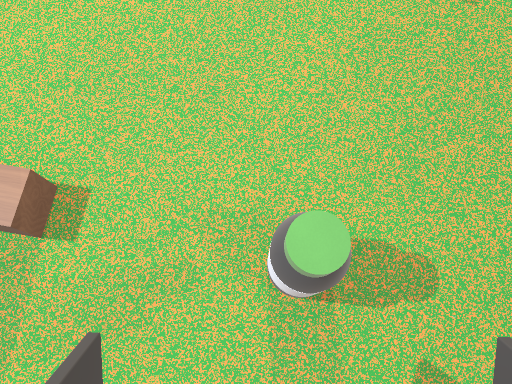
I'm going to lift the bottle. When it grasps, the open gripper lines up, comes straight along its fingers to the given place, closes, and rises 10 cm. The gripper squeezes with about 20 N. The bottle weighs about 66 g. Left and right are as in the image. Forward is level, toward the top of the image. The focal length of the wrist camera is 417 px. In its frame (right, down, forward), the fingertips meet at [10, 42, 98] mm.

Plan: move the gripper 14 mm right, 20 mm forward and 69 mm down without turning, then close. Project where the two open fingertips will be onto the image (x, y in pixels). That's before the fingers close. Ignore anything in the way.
[201, 295] and [426, 297]

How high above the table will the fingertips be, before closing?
89 mm

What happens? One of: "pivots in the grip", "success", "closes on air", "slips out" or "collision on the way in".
closes on air
